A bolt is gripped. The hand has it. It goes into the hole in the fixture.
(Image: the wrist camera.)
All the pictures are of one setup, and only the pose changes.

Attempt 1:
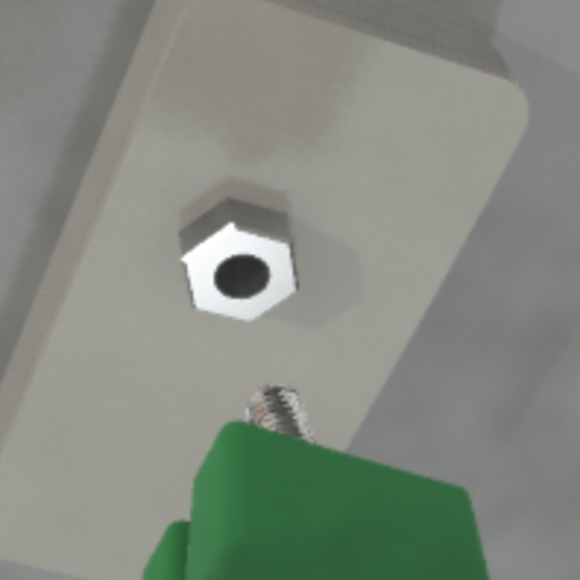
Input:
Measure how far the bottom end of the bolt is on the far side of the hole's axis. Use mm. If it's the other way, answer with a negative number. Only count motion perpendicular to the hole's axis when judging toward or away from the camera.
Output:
0.8
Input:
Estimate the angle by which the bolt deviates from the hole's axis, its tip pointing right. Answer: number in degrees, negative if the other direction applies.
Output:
-4
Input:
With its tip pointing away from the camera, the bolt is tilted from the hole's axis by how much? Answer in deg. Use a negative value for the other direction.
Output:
-1
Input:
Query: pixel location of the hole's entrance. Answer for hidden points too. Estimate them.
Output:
(241, 276)
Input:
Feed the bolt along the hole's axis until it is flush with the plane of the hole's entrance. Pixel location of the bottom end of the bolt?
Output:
(250, 282)
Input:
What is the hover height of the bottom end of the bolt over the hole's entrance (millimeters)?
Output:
18.3 mm

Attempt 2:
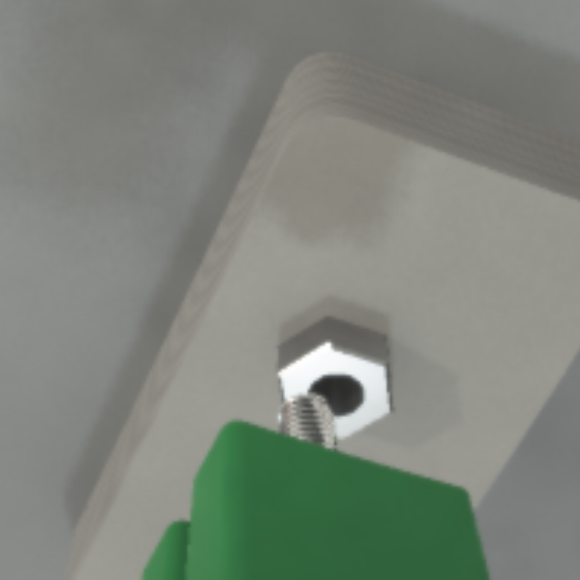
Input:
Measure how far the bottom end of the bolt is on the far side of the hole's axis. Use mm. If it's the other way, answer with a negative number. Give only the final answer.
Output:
-7.4
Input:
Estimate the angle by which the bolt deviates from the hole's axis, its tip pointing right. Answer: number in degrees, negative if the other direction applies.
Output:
-2
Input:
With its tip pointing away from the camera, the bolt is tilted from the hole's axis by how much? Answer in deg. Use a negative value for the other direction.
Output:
0
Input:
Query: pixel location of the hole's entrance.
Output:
(336, 395)
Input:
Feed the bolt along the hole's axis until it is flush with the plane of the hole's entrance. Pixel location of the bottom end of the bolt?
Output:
(305, 337)
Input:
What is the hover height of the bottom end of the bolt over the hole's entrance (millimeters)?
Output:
11.8 mm

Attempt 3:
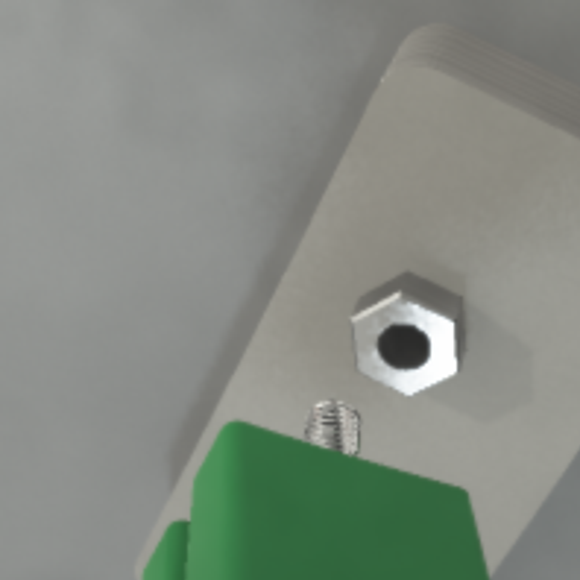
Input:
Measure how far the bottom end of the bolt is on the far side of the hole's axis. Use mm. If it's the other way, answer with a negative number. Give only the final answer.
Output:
-1.6
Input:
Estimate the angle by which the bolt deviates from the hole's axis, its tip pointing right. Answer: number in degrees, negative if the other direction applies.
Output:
-8
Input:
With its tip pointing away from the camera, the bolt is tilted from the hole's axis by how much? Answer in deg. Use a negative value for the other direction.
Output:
-1
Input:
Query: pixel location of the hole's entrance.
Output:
(404, 347)
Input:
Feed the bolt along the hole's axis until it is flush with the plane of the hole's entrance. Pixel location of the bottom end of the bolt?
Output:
(373, 322)
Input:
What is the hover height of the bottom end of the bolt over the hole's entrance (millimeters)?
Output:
18.9 mm

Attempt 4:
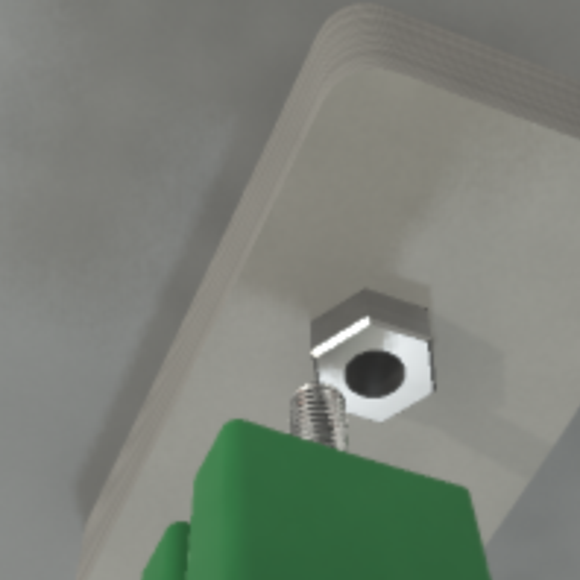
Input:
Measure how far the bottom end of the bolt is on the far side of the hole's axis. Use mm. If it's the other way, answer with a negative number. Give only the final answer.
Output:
-0.8
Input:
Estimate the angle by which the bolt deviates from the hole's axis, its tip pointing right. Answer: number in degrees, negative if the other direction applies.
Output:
2
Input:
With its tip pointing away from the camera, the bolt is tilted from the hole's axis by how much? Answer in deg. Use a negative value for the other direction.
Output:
-3
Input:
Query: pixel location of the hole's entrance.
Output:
(374, 374)
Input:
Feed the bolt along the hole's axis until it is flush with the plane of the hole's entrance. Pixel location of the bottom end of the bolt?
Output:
(317, 371)
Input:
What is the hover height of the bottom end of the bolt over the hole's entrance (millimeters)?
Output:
4.4 mm

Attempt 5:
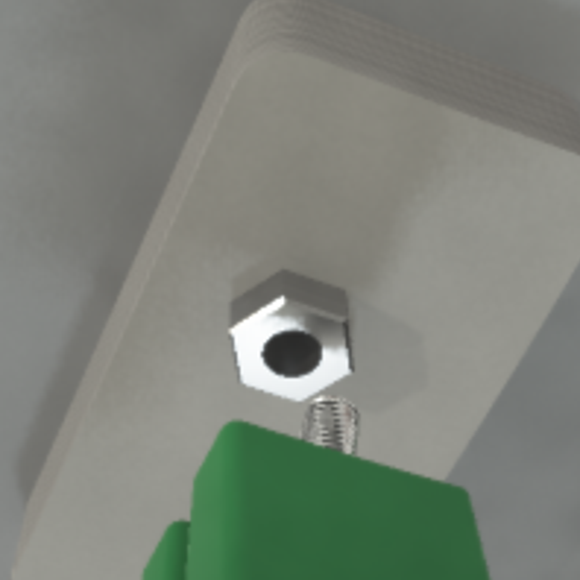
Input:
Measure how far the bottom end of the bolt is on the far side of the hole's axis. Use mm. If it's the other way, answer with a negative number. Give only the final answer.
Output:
1.6
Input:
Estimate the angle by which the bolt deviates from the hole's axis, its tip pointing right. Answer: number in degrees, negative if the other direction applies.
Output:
6
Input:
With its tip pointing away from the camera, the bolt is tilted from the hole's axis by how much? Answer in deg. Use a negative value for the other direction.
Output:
2
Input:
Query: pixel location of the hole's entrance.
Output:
(292, 354)
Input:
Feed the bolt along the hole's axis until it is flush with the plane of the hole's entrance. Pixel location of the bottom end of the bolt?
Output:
(329, 366)
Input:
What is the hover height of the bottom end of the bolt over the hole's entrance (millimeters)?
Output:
7.3 mm

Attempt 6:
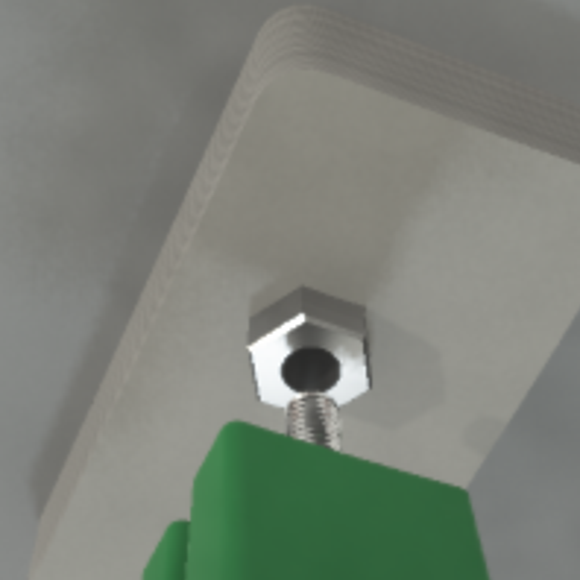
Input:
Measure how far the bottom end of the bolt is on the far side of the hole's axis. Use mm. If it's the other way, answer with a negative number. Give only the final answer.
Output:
0.0
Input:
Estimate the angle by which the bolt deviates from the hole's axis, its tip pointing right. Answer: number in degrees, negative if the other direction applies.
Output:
0
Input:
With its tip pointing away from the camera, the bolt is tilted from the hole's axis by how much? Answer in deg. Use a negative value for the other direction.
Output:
0
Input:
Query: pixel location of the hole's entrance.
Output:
(310, 371)
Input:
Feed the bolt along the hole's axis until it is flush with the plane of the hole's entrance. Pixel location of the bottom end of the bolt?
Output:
(310, 371)
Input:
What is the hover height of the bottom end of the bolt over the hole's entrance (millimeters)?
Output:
5.9 mm

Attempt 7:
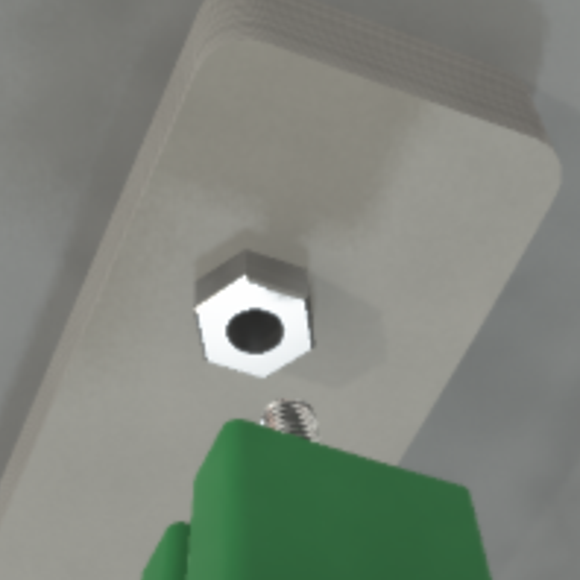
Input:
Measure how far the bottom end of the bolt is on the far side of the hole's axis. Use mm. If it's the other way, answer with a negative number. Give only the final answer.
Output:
1.0
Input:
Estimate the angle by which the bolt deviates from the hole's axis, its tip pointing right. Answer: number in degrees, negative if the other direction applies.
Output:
-5
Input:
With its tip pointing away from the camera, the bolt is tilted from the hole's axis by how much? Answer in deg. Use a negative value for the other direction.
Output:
2
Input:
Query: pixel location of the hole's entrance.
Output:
(255, 331)
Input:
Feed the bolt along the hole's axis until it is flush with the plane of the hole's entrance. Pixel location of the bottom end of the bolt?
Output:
(282, 338)
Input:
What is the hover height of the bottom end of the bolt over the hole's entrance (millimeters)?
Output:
12.1 mm
